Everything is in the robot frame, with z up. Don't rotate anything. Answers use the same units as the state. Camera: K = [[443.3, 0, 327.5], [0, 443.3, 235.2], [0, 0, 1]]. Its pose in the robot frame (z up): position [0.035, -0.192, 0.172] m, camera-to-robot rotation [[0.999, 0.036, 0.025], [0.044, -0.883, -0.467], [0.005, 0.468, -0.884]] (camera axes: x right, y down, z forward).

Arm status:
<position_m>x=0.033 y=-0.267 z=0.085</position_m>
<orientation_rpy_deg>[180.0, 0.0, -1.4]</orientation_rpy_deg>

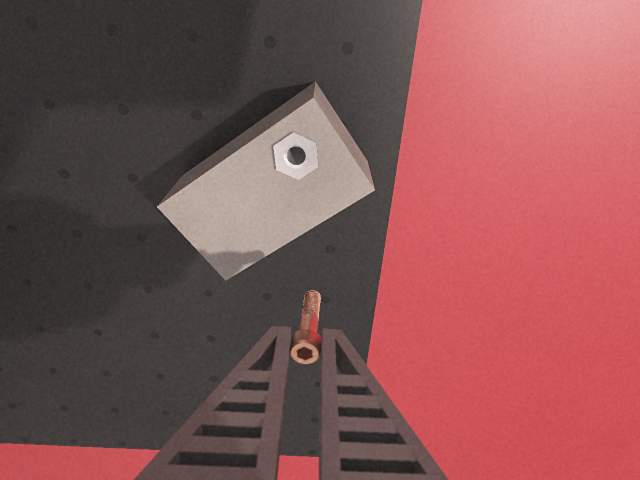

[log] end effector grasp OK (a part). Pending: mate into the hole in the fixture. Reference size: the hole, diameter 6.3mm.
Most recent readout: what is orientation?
[180.0, 0.0, -1.4]
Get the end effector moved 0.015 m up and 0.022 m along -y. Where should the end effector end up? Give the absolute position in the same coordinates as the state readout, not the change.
x=0.033 y=-0.289 z=0.100
